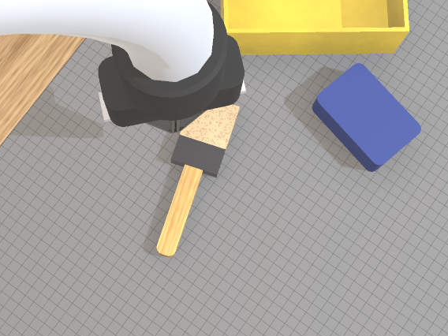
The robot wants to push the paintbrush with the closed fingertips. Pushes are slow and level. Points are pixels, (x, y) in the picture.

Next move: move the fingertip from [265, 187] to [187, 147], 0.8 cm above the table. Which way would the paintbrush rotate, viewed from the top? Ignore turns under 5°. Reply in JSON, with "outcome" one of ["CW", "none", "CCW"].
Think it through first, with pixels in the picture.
In the picture, it goes mostly left.
The center of mass is at [195, 163].
The push's line passes above the center of mass.
Pushing left, above the center of mass, turns it counterclockwise.
Answer: {"outcome": "CCW"}
